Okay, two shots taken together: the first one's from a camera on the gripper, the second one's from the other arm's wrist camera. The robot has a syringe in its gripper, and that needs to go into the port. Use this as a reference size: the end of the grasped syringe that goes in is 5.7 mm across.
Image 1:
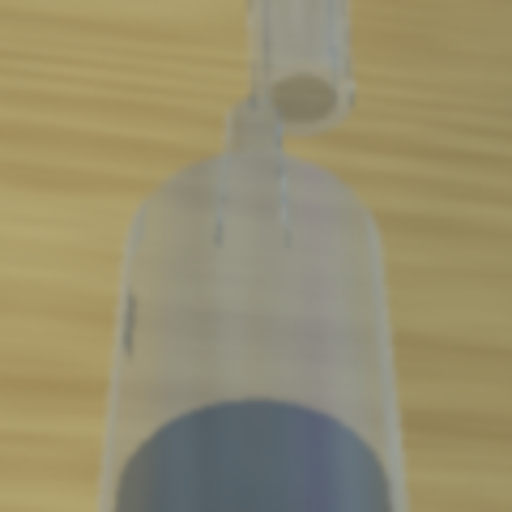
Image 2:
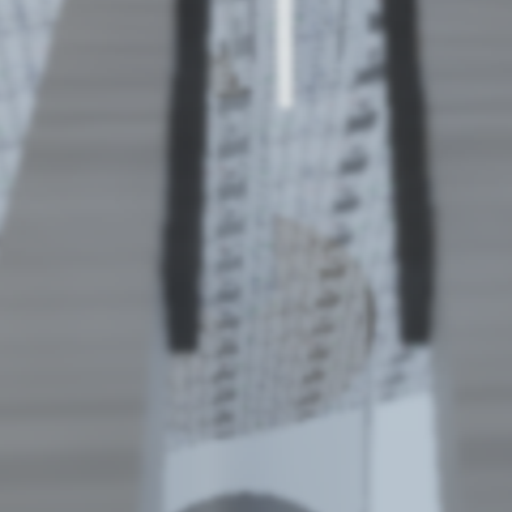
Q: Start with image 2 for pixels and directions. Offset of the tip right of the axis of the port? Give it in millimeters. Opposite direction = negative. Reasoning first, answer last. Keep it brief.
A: Tip at (232, 73), port at (297, 45)
Gap along the axis ≈ 2.6 mm
Pushed straight in, it lands at (230, 48)
Its miss has a component of 66.3 px left
Scale that way ≈ 15.57 px/mm
Offset = 66.3 / 15.57 = 4.3 mm
=> -4.3
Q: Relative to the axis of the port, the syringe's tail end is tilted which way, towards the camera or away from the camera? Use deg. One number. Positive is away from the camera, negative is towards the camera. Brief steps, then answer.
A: Tip at (232, 73)
30 mm back along its center line: (237, 415)
If it were straight, that would be at (243, 318)
The difference has a component of 103.8 px towards the camera
At about 13.57 px/mm, that's 103.8 / 13.57 = 7.6 mm
Its tail end leans asin(7.6 / 30) = 15° that way, so its tip points away from the camera
=> -15
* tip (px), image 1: (253, 121)
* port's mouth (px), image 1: (302, 100)
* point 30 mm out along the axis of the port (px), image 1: (314, 379)
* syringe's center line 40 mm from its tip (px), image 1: (253, 423)
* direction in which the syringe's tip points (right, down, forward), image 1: [-0.06, -0.55, 0.83]
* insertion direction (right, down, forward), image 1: [-0.06, -0.75, 0.66]
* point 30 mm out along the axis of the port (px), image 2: (300, 295)
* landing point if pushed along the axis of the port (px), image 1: (252, 99)
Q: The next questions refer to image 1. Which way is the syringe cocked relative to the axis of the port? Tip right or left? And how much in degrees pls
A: 0°
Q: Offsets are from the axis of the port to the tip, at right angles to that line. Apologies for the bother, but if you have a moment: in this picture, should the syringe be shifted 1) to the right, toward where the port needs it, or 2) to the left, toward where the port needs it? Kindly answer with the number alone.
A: 1
